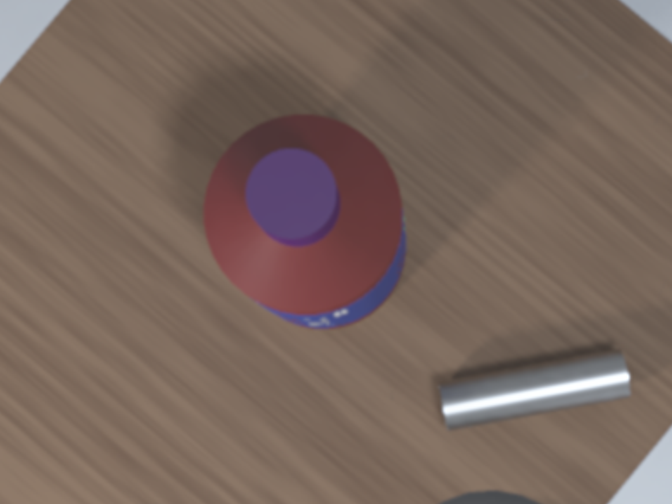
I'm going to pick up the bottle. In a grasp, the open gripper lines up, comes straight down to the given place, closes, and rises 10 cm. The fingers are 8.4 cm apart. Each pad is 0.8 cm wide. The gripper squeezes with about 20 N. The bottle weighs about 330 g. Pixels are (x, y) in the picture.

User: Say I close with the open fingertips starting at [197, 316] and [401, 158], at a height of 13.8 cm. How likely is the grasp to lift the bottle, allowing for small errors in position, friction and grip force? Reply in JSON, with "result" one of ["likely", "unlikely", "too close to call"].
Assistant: {"result": "too close to call"}
